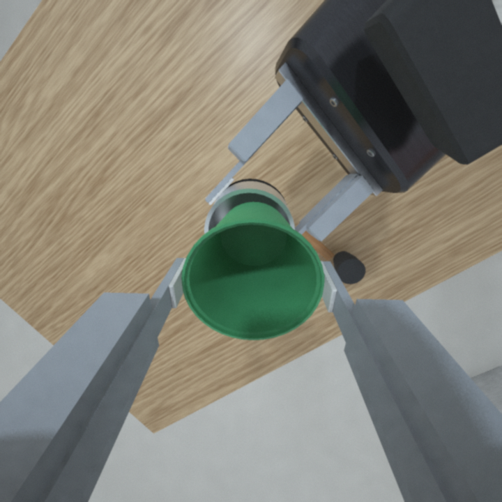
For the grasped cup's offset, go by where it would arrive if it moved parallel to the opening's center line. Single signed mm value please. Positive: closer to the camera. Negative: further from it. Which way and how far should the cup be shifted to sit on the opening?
1
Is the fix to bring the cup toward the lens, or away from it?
Toward the lens, 1 mm.
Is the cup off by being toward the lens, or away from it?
Away from the lens, 1 mm.
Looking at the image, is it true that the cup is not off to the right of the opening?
No
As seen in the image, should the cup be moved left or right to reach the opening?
Left
